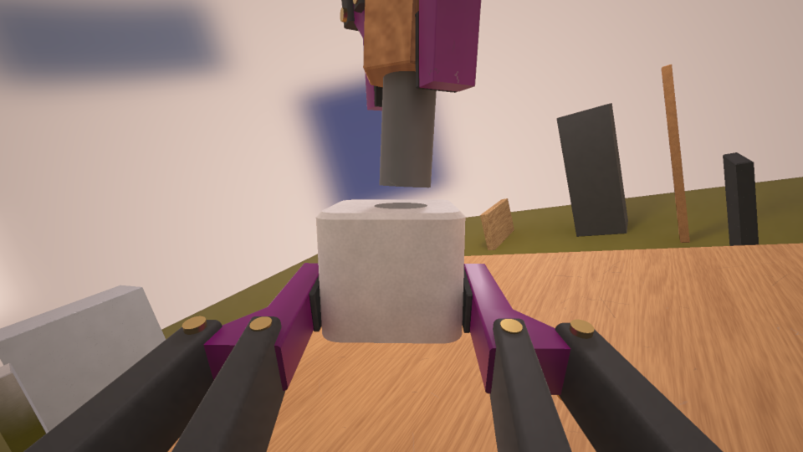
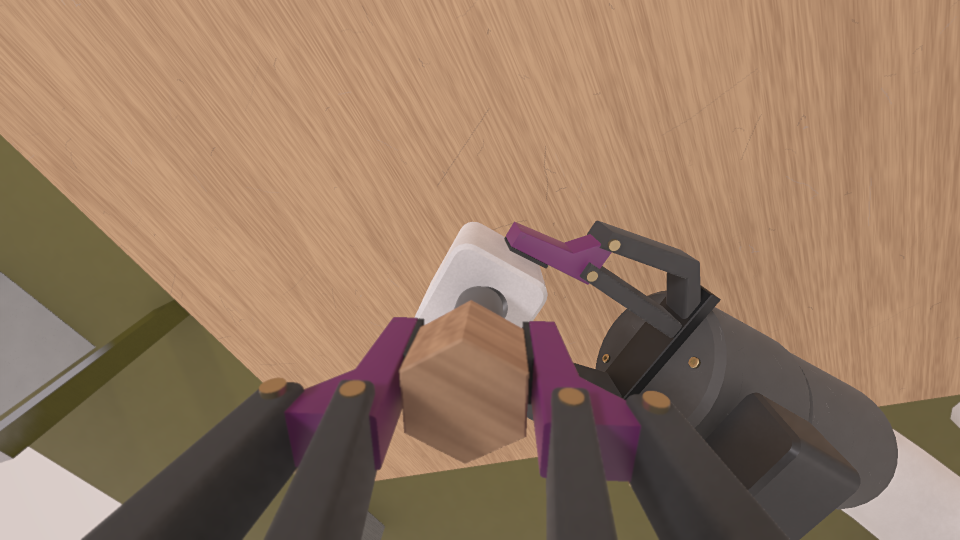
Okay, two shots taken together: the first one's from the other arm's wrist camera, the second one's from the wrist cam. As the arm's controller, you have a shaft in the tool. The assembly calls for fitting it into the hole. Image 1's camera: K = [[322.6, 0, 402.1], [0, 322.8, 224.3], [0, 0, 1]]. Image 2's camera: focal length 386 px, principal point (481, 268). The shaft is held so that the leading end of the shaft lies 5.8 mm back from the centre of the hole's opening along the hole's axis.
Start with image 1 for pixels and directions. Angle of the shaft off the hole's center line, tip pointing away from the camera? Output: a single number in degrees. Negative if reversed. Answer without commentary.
-2

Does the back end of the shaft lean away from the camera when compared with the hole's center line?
Yes

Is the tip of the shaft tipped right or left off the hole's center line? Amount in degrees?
3° left

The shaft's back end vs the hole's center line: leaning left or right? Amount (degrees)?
3° right

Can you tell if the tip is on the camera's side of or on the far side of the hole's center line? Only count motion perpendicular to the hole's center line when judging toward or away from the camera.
Far side

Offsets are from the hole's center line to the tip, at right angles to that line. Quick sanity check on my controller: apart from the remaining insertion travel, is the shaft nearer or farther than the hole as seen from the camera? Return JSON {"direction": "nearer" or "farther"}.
{"direction": "farther"}

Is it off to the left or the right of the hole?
right
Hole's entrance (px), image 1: (400, 205)
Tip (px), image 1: (405, 186)
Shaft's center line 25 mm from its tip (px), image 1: (408, 103)
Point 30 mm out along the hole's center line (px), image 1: (400, 104)
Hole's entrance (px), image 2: (484, 307)
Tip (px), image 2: (479, 308)
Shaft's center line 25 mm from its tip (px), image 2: (474, 341)
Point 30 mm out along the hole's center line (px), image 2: (480, 352)
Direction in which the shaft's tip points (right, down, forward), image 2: [0.05, -0.27, 0.96]
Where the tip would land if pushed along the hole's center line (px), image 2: (480, 301)
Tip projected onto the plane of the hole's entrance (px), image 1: (405, 204)
